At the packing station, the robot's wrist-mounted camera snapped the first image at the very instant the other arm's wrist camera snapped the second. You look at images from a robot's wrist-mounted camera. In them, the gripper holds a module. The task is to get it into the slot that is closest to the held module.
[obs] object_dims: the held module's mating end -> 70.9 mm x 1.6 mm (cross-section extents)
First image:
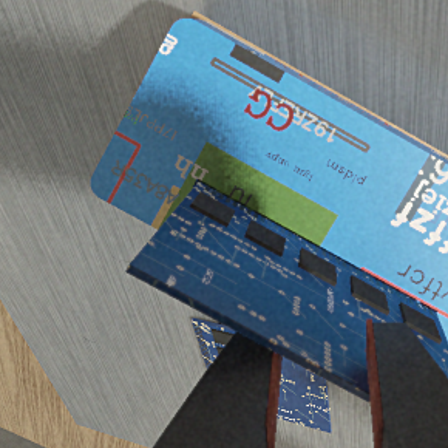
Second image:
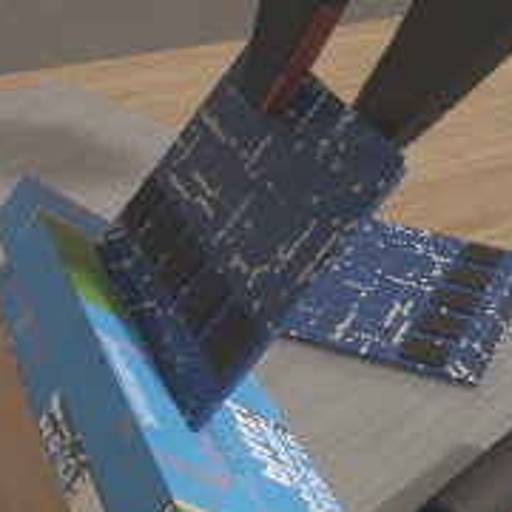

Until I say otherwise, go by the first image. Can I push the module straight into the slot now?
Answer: Yes. It's lined up and straight, so guide it straight in.

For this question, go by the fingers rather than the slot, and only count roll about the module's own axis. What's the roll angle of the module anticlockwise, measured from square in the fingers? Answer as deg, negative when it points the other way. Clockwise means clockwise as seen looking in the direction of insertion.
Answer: -29.8

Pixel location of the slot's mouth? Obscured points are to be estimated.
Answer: [316, 249]

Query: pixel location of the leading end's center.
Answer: [317, 250]

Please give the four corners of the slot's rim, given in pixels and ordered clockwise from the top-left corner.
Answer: [198, 179], [436, 310], [431, 318], [194, 187]

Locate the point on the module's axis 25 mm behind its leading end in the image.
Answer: [316, 287]

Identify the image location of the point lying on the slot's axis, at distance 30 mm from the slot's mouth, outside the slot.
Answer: [315, 295]

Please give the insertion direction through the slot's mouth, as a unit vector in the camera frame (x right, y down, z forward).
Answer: [0.00, -0.14, 0.99]

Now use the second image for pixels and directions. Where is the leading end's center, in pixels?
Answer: [141, 329]

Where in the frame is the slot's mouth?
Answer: [140, 329]

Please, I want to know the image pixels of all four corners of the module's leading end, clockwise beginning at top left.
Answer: [97, 248], [102, 251], [196, 428], [189, 425]

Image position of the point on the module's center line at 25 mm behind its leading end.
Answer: [216, 232]

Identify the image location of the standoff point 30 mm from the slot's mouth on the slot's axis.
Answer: [231, 212]

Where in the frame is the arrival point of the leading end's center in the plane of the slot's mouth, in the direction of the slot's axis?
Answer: [140, 329]

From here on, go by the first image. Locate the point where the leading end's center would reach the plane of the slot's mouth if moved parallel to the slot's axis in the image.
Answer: [317, 250]
